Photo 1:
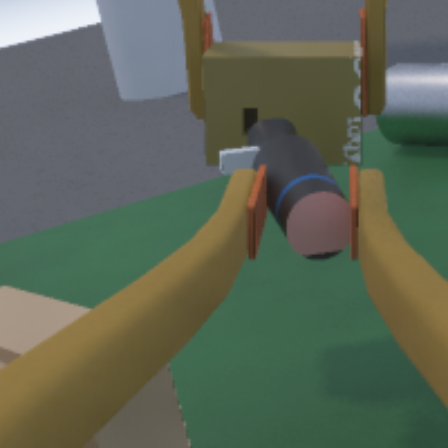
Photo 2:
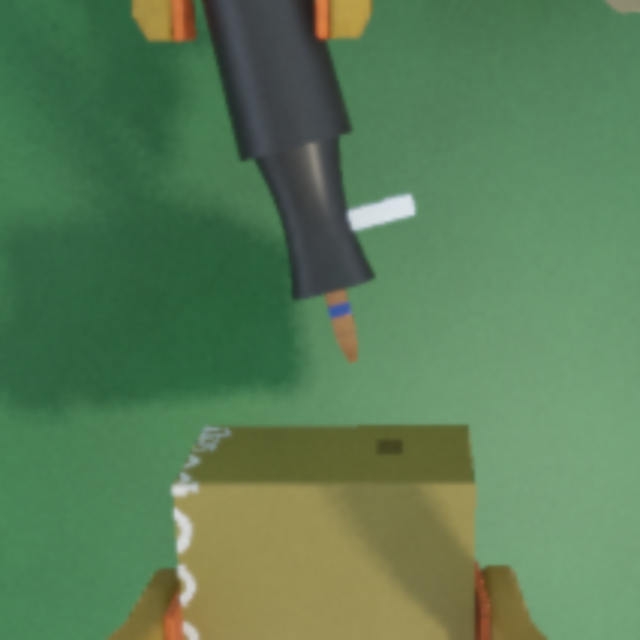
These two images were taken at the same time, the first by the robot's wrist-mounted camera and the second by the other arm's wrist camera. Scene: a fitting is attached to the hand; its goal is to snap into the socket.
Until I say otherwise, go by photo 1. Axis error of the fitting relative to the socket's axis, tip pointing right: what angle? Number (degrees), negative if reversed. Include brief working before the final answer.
Tip at (265, 132)
30 mm back along its center line: (303, 196)
If it were straight, that would be at (247, 186)
The difference has a component of 55.1 px right
At about 7.75 px/mm, that's 55.1 / 7.75 = 7.1 mm
Its back end leans asin(7.1 / 30) = 14° that way, so its tip points left
=> -14
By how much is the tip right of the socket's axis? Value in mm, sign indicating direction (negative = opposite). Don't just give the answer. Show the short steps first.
Tip at (265, 132), socket at (250, 122)
Gap along the axis ≈ 8.2 mm
Pushed straight in, it lands at (269, 121)
Its miss has a component of 18.9 px right
Scale that way ≈ 6.09 px/mm
Offset = 18.9 / 6.09 = 3.1 mm
=> 3.1
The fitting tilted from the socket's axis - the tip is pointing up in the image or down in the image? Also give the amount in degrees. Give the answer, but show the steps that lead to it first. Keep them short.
Tip at (265, 132)
30 mm back along its center line: (303, 196)
If it were straight, that would be at (247, 186)
The difference has a component of 11.4 px down in the image
At about 7.47 px/mm, that's 11.4 / 7.47 = 1.5 mm
Its back end leans asin(1.5 / 30) = 3° that way, so its tip points up in the image
=> Up, 3°
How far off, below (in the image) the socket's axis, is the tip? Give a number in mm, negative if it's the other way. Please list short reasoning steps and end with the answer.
Tip at (265, 132), socket at (250, 122)
Gap along the axis ≈ 8.2 mm
Pushed straight in, it lands at (269, 121)
Its miss has a component of 1.3 px up in the image
Scale that way ≈ 5.98 px/mm
Offset = 1.3 / 5.98 = 0.2 mm
=> -0.2
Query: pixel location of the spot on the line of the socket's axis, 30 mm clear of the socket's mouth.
(230, 171)
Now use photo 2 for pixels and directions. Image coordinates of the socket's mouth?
(388, 446)
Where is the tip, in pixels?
(353, 360)
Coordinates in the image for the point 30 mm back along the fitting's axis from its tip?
(262, 17)
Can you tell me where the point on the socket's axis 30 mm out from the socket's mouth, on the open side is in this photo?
(384, 107)
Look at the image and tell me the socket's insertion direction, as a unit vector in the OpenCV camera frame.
[0.01, 0.94, 0.35]
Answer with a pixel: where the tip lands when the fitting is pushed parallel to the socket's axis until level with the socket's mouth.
(355, 447)
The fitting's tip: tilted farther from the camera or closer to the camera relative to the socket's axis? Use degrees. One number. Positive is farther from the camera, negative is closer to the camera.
-4
